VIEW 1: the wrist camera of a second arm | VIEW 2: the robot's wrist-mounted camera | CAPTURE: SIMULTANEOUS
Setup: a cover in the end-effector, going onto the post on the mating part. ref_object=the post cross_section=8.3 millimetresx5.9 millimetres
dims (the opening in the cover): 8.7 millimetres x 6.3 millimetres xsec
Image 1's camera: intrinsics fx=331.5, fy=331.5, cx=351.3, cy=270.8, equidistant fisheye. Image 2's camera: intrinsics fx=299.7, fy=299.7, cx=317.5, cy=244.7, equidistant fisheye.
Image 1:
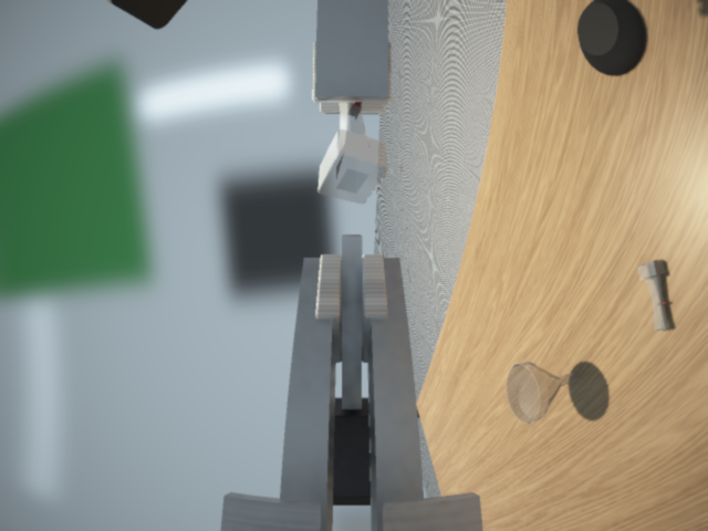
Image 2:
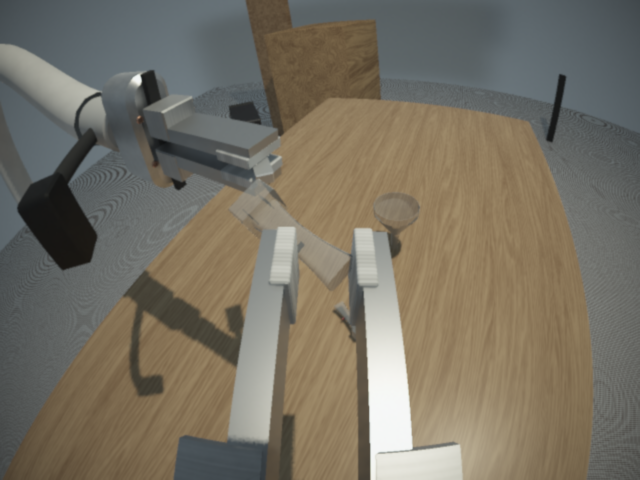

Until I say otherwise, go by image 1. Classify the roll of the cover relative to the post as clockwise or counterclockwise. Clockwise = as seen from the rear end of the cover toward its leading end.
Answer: counterclockwise
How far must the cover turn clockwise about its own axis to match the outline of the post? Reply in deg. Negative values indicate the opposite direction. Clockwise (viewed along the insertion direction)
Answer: 23
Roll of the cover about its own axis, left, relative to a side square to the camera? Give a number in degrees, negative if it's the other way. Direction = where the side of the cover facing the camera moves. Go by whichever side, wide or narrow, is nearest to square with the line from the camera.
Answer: -23
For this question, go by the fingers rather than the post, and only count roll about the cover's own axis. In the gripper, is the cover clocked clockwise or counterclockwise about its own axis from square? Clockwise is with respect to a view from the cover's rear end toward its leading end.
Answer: counterclockwise
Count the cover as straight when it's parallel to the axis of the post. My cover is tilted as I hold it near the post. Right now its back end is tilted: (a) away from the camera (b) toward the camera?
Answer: a
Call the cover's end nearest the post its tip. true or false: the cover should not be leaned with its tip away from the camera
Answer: false
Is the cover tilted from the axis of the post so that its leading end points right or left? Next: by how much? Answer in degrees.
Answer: 1° right
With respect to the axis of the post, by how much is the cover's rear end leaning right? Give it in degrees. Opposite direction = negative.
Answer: -1
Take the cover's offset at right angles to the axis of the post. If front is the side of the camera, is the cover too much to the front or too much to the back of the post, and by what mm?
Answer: Too much to the front, 9.0 mm.
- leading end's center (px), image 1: [352, 181]
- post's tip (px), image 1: [351, 235]
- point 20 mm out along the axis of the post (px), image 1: [351, 172]
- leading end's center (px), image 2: [251, 203]
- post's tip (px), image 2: [265, 179]
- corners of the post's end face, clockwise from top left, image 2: [257, 177], [272, 173], [273, 182], [258, 185]
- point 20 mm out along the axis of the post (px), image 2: [275, 206]
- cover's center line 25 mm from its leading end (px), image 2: [290, 233]
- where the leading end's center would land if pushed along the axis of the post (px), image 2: [246, 184]
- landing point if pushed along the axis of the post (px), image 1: [352, 231]
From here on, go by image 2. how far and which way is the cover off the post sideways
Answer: 8.9 mm left
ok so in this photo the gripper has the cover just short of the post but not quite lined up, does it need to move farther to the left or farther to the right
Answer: farther to the right
